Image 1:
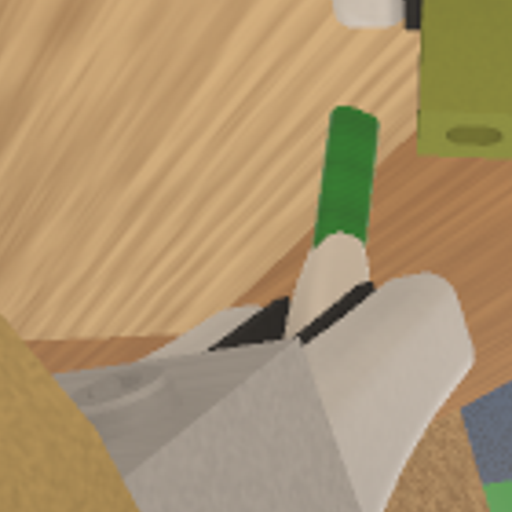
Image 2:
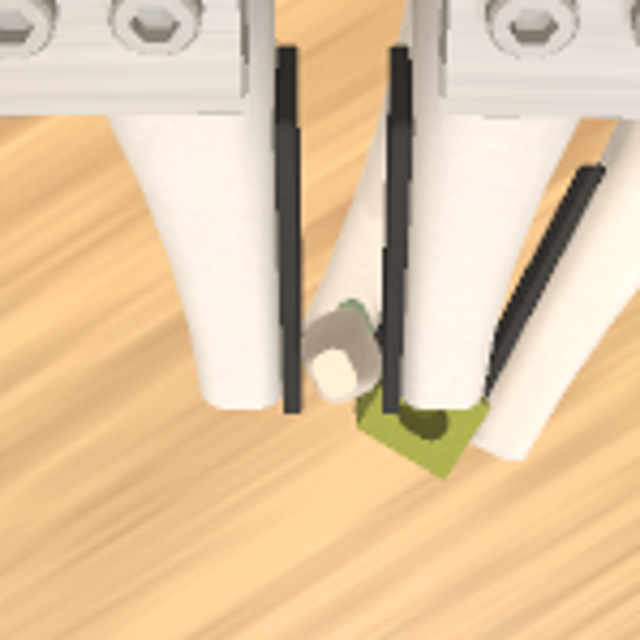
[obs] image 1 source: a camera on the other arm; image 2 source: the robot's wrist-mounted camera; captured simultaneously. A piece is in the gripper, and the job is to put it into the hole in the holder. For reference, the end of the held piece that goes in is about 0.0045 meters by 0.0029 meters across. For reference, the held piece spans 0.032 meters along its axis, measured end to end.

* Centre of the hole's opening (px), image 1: (474, 135)
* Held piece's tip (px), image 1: (355, 117)
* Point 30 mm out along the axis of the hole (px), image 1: (471, 471)
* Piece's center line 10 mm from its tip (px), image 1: (341, 225)
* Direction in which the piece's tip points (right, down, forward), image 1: [0.07, -0.83, 0.56]
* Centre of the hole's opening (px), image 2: (423, 418)
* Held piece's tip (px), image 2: (354, 322)
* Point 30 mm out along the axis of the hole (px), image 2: (441, 498)
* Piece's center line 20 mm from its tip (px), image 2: (343, 350)
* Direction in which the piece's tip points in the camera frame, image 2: [0.04, -0.15, 0.99]
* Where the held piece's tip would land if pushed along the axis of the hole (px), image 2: (354, 320)
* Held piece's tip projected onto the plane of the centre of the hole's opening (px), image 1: (355, 104)
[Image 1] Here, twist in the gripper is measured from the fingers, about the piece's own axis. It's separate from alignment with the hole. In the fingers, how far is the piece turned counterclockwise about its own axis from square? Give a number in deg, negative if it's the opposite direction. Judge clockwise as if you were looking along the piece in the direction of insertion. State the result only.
25.6
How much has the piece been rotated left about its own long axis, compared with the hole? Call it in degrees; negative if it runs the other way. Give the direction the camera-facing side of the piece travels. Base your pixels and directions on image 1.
-33.2
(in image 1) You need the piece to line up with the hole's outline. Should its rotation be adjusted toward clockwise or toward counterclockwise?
It should be adjusted toward counterclockwise.
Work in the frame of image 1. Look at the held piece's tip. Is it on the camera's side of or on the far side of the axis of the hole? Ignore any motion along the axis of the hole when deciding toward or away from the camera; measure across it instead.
Camera's side
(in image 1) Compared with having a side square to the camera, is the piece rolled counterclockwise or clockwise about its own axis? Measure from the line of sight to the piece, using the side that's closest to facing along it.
Clockwise
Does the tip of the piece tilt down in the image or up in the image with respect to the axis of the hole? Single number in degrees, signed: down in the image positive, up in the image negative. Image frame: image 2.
1.9
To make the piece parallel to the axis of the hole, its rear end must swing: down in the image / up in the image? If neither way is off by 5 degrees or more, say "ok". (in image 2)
ok
